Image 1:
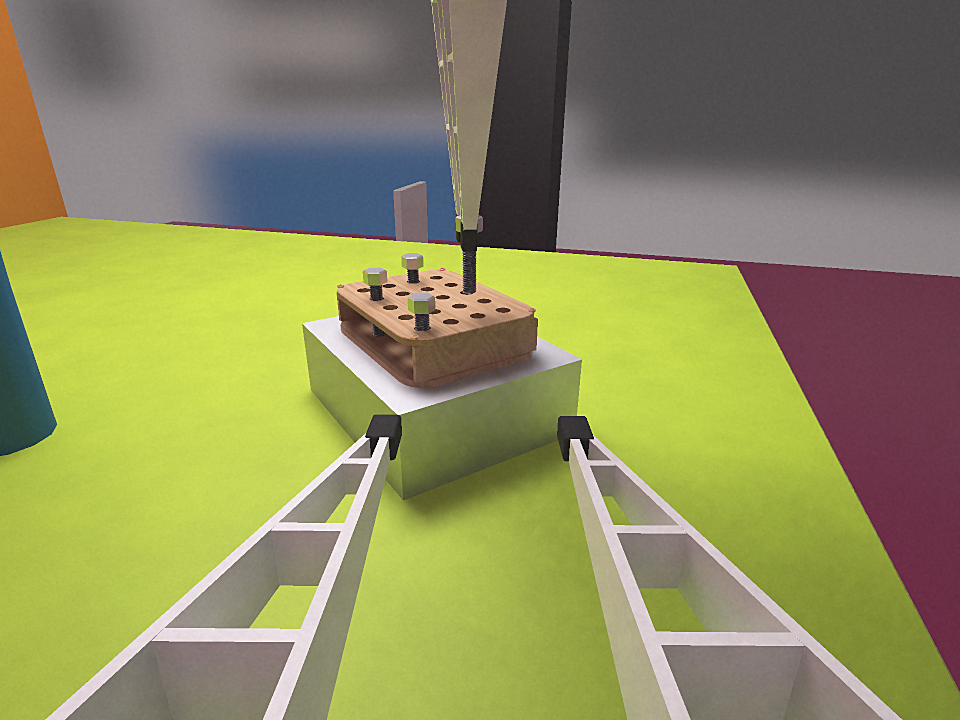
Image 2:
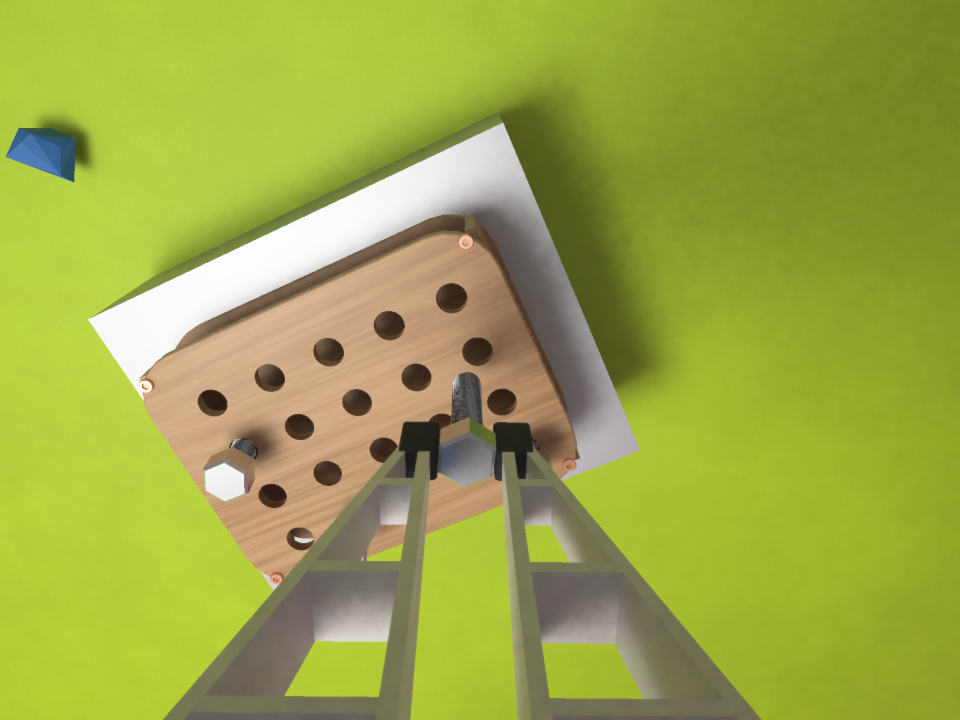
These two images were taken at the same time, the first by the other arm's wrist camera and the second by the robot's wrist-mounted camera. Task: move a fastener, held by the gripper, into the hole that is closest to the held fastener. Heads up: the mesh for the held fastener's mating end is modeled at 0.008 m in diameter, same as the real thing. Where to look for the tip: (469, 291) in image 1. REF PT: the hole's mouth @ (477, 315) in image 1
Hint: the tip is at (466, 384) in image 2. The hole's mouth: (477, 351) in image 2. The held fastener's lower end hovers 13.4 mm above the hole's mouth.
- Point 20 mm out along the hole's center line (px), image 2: (478, 379)
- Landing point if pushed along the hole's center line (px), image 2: (467, 365)
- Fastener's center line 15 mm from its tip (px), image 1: (469, 265)

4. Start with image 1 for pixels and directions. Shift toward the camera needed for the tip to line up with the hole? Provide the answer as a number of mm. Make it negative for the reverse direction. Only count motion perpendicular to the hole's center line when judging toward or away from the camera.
+2

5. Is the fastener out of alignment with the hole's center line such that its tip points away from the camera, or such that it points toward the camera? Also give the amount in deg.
0 deg
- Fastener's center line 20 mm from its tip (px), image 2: (466, 417)
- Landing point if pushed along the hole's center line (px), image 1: (469, 314)
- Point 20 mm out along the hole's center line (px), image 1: (477, 281)
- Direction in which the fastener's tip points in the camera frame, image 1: [-0.01, 0.91, 0.42]
